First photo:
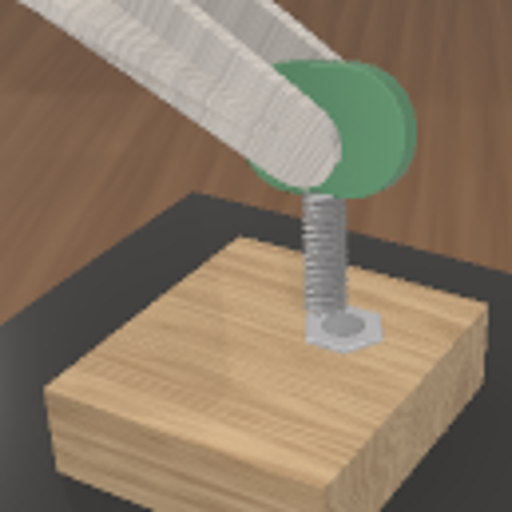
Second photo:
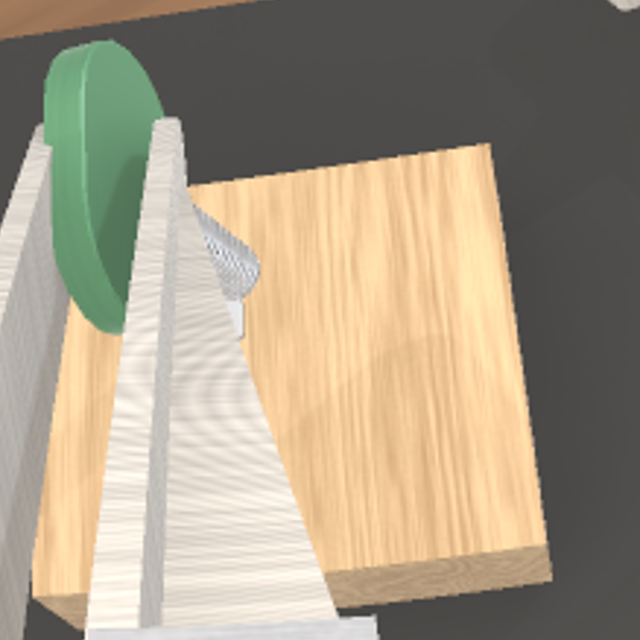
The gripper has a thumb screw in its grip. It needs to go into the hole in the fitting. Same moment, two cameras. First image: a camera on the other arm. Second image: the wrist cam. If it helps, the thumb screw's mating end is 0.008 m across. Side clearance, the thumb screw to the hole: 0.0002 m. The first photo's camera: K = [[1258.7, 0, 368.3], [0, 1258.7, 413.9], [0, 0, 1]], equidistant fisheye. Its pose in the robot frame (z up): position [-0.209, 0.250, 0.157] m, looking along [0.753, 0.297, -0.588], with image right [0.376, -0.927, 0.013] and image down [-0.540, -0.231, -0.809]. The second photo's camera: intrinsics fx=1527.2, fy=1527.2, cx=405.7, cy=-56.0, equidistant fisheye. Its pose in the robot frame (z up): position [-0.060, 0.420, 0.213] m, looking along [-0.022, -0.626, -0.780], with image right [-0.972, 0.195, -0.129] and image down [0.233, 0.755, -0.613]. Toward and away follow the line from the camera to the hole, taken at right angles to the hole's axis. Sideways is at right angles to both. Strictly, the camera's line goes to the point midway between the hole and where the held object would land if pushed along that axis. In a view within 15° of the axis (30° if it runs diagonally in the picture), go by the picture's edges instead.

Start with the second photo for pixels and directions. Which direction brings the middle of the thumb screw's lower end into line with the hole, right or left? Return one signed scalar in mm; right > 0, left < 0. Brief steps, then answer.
Tip at (233, 273), hole at (188, 311)
Gap along the axis ≈ 7.9 mm
Pushed straight in, it lands at (246, 299)
Its miss has a component of 56.3 px right
Scale that way ≈ 7.5 px/mm
Offset = 56.3 / 7.5 = 7.5 mm
Answer: -7.5

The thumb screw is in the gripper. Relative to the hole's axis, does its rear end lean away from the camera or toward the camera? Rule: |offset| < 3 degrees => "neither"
neither

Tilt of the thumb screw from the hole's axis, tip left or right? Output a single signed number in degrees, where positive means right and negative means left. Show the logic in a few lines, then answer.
Tip at (233, 273)
30 mm back along its center line: (125, 193)
If it were straight, that would be at (173, 156)
The difference has a component of 59.7 px left
At about 8.92 px/mm, that's 59.7 / 8.92 = 6.7 mm
Its rear end leans asin(6.7 / 30) = 13° that way, so its tip points right
Answer: +13

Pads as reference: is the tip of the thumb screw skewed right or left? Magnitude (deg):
20 degrees right
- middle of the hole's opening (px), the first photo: (343, 324)
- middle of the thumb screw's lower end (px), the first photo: (326, 308)
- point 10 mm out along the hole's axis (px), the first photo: (343, 278)
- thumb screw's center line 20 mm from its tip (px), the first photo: (324, 199)
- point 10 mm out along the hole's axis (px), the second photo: (169, 279)
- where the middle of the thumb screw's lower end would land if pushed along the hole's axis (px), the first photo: (326, 346)
